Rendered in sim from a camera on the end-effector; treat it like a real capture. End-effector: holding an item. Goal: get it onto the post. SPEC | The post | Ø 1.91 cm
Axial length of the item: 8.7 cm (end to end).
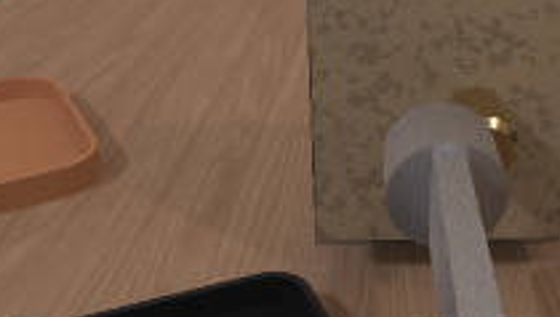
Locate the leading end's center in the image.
(439,151)
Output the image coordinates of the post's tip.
(485,152)
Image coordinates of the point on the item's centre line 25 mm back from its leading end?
(447,201)
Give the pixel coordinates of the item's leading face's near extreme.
(424,103)
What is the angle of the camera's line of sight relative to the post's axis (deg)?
28.6
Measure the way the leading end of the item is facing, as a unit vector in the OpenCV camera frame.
[0.00, -0.46, 0.89]
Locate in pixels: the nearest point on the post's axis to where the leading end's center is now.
(487,156)
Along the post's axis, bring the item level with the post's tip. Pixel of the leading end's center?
(438,147)
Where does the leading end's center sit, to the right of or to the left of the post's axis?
left
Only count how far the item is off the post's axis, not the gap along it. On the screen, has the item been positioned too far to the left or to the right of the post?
It has been positioned too far to the left.
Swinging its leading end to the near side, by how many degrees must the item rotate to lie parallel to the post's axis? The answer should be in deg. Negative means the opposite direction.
-0.7
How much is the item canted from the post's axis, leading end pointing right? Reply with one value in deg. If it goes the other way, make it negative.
1.2
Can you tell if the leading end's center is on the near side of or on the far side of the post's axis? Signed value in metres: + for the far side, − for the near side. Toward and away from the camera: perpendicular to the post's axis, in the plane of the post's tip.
-0.0053
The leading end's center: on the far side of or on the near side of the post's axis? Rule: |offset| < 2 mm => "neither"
near side
